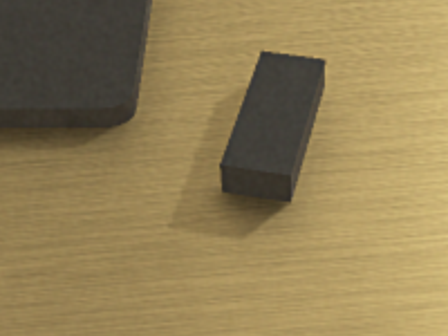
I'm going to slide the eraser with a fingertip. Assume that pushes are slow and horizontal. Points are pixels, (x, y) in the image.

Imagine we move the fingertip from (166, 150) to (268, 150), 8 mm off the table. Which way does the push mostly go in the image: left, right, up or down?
right

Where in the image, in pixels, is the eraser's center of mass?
(275, 123)

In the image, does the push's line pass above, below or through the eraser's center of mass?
Below it

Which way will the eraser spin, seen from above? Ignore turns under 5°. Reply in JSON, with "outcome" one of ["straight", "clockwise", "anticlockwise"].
{"outcome": "anticlockwise"}
